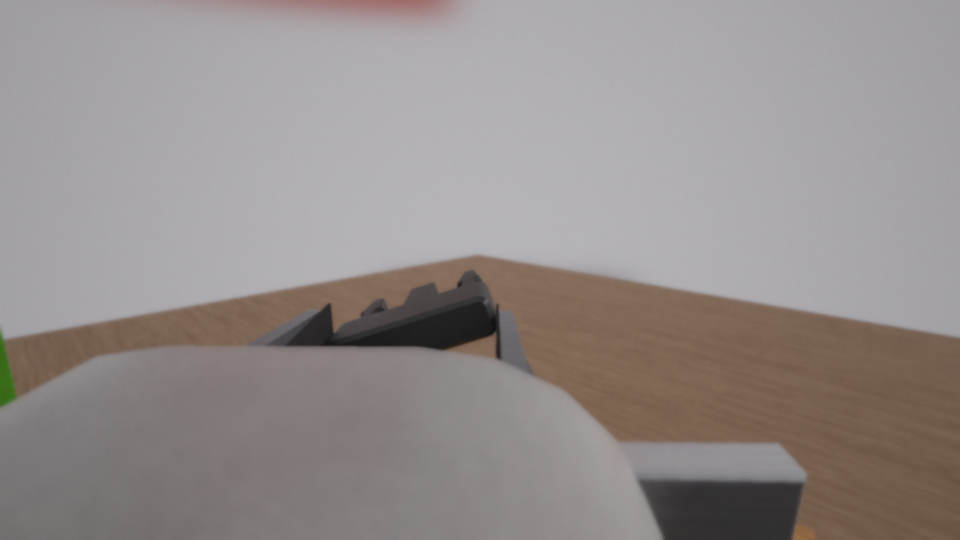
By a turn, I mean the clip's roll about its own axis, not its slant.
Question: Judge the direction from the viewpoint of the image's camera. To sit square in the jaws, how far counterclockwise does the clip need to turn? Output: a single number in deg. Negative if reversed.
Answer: -18

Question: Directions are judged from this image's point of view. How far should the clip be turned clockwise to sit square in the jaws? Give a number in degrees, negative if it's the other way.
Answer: +18

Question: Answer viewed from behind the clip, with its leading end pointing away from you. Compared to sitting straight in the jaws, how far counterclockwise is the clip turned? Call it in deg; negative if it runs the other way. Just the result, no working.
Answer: +18
